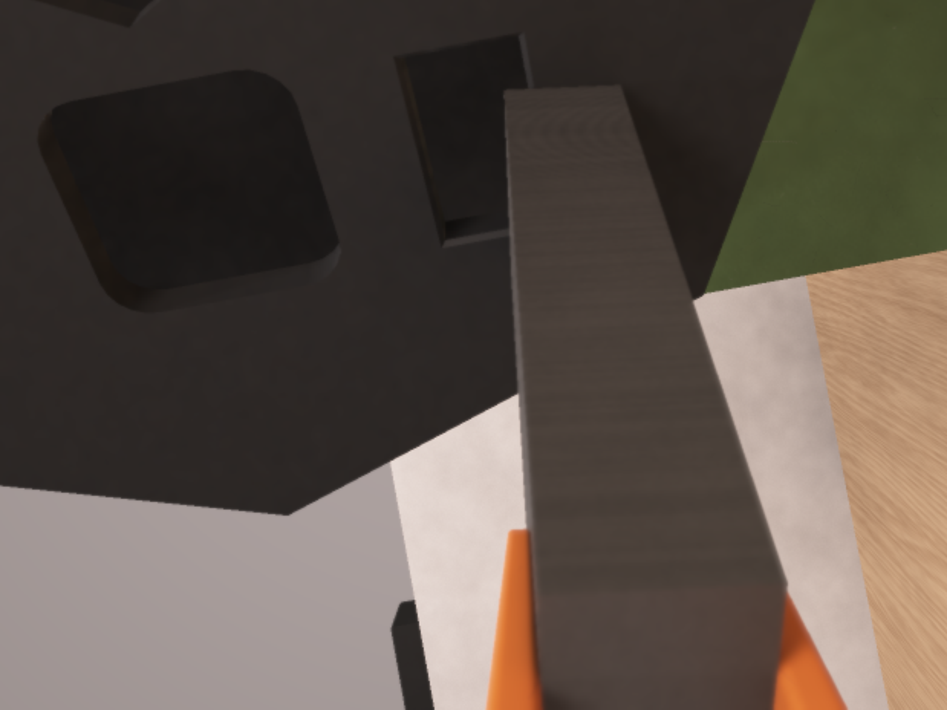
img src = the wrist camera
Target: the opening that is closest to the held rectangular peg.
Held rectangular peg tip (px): [563, 184]
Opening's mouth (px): [480, 145]
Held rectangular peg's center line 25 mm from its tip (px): [575, 252]
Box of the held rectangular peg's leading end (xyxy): [504, 85, 620, 275]
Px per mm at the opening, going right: 5.4
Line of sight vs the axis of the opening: 29 degrees
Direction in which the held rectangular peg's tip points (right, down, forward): [-0.03, -0.43, 0.90]
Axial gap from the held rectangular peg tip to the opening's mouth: 1.7 mm
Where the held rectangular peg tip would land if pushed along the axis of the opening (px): [562, 179]
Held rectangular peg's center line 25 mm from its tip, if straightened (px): [580, 260]

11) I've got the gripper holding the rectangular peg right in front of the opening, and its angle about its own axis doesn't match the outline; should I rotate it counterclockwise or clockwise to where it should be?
Rotate it 8° counterclockwise.

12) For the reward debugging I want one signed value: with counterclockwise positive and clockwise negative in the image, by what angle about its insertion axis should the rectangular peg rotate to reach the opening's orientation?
8°

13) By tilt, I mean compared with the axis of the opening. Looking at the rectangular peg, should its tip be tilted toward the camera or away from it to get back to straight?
toward

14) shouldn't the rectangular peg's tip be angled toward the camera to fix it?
yes

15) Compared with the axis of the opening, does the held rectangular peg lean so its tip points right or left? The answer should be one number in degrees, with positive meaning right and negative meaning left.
1

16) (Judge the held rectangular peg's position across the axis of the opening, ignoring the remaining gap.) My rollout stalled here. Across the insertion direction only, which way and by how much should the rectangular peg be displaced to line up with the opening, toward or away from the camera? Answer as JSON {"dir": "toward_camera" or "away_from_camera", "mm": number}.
{"dir": "toward_camera", "mm": 9.8}
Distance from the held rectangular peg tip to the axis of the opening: 17.2 mm
